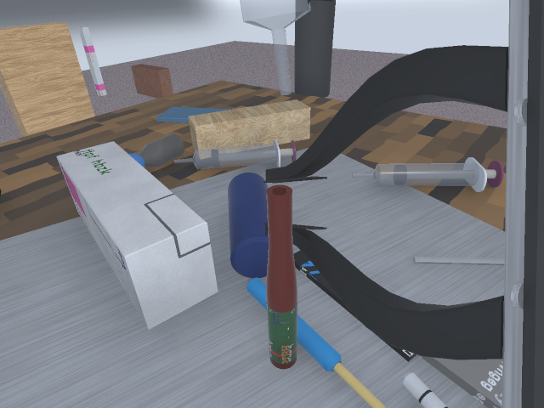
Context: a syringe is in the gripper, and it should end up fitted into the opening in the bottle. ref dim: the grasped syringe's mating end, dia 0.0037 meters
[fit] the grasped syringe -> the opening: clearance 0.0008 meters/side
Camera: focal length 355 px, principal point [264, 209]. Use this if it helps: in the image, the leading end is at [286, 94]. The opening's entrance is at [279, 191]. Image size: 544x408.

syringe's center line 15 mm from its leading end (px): [279, 35]
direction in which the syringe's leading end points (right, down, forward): [0.15, 0.88, 0.45]
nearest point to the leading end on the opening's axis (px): [277, 97]
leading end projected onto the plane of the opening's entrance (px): [287, 186]
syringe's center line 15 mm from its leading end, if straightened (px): [285, 35]
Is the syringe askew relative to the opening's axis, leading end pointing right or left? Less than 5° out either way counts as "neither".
right
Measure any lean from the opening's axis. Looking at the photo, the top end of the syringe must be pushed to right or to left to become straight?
right
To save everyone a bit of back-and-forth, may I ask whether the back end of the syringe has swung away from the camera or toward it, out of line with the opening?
Away
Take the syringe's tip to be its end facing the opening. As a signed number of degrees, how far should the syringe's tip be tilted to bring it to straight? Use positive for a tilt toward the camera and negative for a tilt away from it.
-5°
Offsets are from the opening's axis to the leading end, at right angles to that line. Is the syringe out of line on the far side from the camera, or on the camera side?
On the far side from the camera, 3 mm.
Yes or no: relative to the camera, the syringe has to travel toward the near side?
Yes
